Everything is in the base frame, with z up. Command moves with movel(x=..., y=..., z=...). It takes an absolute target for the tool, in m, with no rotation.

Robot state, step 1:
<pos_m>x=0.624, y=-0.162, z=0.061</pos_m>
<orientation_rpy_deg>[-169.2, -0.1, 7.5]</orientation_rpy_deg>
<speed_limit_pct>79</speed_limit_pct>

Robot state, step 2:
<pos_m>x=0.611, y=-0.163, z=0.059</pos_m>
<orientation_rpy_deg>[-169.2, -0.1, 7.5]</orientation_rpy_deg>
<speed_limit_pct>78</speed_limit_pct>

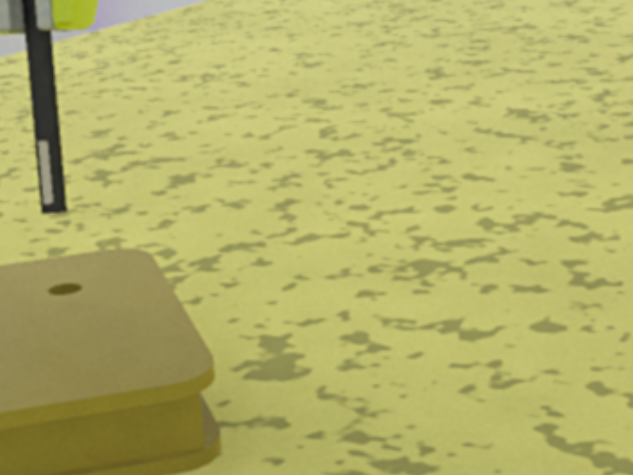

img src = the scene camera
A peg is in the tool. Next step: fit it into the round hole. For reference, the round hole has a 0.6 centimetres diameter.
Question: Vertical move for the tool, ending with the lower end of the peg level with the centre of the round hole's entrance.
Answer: movel(x=0.611, y=-0.163, z=0.045)
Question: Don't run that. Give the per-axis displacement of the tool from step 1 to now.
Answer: x=-0.013, y=-0.001, z=-0.002
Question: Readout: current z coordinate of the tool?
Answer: 0.059 m
